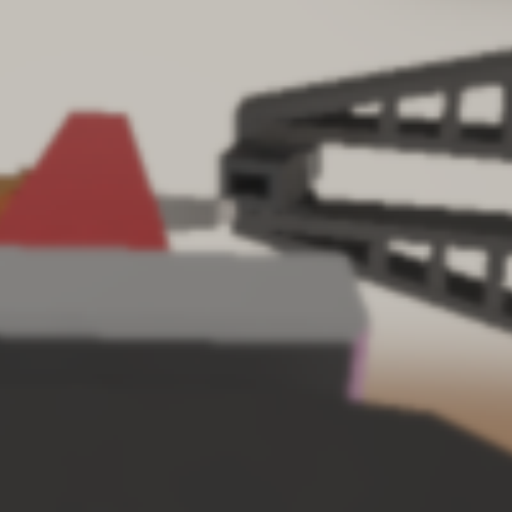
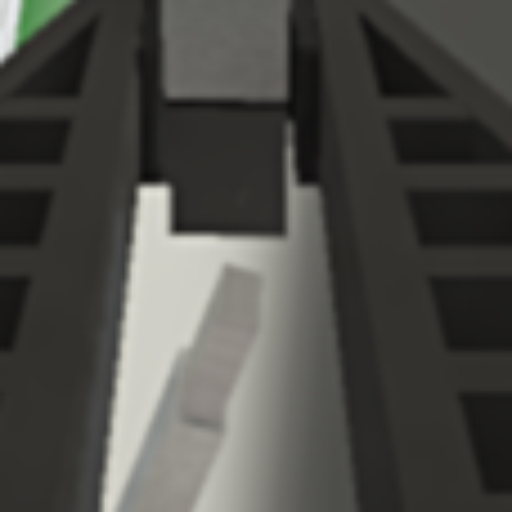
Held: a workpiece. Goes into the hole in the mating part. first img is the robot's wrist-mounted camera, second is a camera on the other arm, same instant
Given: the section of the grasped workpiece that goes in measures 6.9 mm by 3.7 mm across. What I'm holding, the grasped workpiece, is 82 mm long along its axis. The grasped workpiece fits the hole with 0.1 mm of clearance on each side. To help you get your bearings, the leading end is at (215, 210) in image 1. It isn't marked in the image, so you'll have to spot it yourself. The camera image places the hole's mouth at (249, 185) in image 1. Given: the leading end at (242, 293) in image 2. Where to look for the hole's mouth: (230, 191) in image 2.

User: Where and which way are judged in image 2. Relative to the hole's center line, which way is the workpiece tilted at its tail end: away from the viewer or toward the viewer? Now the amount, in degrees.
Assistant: 0°

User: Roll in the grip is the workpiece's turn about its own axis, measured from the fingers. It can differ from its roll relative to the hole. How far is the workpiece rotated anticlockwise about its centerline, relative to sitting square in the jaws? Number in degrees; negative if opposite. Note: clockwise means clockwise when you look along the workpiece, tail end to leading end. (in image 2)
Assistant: 5

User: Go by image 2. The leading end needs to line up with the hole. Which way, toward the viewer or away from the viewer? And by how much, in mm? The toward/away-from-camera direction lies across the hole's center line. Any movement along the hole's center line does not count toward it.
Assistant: Toward, 2 mm

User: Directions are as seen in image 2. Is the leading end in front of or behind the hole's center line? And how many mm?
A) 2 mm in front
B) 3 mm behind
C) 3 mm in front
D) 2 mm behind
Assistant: D
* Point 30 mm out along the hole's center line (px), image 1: (183, 243)
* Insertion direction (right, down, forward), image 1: [0.43, -0.34, 0.83]
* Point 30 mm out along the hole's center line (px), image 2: (233, 460)
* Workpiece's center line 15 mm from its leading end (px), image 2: (191, 416)
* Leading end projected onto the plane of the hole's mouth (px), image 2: (241, 178)
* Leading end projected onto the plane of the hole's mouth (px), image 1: (240, 188)

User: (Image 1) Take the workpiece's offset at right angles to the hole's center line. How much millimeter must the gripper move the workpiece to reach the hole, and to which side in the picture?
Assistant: 2 mm to the right

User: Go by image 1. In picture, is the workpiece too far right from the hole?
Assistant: No

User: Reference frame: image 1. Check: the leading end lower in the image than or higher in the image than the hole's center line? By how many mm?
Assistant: Lower, 1 mm
